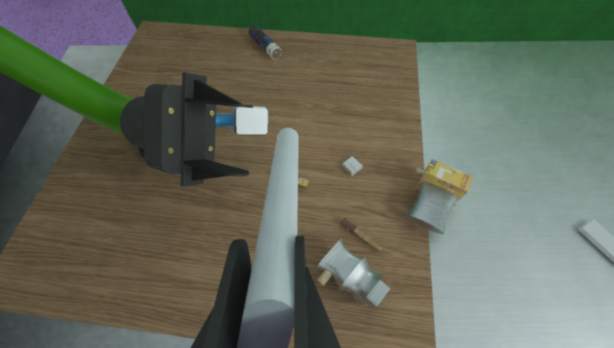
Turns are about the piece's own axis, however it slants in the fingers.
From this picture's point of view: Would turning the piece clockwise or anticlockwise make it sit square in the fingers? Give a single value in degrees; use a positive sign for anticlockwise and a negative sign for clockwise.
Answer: 16
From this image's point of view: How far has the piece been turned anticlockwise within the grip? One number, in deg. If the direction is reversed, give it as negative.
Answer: -16
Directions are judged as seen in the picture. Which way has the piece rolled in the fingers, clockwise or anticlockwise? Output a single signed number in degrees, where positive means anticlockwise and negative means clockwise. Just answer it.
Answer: -16
